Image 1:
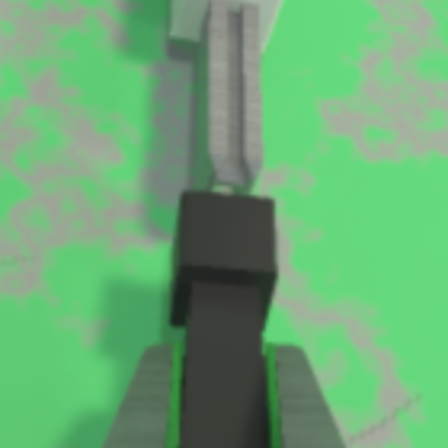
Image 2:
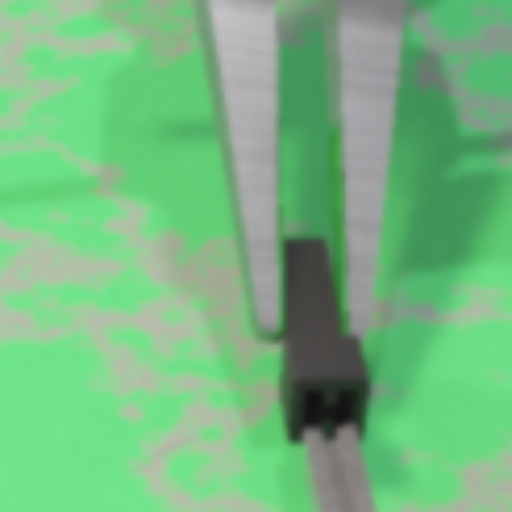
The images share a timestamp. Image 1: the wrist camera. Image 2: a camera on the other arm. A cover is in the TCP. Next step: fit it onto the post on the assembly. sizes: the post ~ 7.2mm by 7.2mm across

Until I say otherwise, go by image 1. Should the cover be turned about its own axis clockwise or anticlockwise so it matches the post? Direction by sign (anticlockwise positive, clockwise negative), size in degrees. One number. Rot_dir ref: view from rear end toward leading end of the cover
-6

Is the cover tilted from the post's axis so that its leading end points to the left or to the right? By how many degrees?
0°

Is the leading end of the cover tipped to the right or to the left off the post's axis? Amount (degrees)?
0°

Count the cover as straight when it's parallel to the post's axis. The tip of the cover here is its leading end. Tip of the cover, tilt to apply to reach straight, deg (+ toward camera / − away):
2°

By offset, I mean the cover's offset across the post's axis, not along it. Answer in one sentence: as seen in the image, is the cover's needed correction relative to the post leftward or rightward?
Its needed correction is rightward.

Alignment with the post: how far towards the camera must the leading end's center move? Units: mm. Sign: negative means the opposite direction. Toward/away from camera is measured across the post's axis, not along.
-0.8
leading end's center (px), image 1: (222, 223)
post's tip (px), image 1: (229, 184)
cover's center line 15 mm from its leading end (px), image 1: (222, 323)
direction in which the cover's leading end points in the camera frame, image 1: [0.00, -0.62, 0.79]
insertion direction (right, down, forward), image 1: [0.00, -0.64, 0.76]
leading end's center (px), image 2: (328, 412)
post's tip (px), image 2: (328, 444)
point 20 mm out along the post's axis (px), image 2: (309, 369)
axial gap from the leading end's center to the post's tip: 7.0 mm
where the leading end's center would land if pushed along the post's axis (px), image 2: (335, 439)
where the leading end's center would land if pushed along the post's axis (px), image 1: (222, 180)
